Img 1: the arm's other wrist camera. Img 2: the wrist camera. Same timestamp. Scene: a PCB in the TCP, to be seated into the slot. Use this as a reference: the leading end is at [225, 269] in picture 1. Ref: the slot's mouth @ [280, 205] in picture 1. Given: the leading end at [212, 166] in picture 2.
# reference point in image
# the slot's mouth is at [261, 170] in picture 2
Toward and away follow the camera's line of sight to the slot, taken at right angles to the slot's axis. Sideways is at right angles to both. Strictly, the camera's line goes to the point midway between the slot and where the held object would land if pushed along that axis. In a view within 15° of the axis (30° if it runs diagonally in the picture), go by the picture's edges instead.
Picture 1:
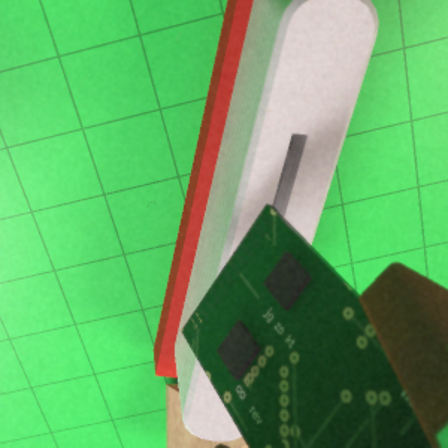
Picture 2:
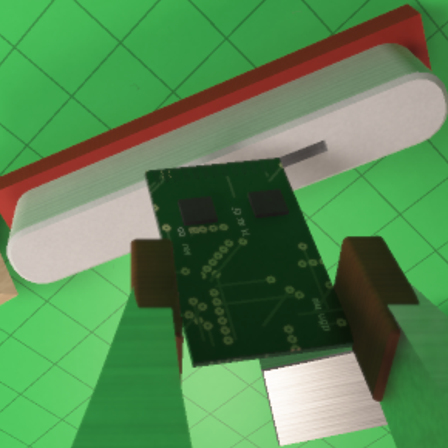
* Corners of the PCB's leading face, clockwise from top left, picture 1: [265, 202], [272, 205], [187, 331], [180, 330]
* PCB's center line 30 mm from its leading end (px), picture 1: [331, 411]
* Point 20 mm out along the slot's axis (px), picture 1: [311, 278]
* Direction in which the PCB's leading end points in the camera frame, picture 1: [-0.34, -0.40, 0.85]
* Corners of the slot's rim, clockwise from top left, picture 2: [196, 190], [325, 139], [328, 150], [200, 200]
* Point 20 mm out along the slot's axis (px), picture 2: [278, 216]
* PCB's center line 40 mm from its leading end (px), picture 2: [265, 326]
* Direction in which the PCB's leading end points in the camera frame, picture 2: [-0.16, -0.79, 0.60]
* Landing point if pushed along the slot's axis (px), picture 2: [207, 149]
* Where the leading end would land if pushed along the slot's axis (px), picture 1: [218, 240]
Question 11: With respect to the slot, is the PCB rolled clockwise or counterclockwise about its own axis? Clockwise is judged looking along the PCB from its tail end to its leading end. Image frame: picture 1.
Clockwise
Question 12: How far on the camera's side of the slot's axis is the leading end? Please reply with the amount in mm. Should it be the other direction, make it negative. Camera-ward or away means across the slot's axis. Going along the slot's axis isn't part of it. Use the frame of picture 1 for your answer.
-3.4
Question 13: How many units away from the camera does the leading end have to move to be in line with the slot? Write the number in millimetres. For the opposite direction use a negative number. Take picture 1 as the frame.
-3.4
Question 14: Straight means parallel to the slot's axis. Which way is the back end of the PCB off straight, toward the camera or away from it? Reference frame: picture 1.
Away from the camera, by 9°.
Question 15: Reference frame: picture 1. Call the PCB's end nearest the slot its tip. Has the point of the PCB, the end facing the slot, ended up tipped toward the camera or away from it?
Toward the camera
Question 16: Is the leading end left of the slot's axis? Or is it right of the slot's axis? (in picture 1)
Left
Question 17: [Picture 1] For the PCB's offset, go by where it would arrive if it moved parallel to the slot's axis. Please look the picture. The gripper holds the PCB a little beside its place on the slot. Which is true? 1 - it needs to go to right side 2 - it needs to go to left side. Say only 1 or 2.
1
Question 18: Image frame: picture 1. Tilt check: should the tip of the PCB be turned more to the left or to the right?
right
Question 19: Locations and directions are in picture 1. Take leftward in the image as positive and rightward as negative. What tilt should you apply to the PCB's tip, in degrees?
-17°
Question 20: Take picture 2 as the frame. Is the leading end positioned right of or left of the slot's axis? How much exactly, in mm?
Left, 9.5 mm
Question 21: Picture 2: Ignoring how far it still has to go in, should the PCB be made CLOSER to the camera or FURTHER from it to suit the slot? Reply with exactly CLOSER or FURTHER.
FURTHER
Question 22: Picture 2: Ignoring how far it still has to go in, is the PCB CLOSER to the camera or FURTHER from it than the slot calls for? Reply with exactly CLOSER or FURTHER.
CLOSER
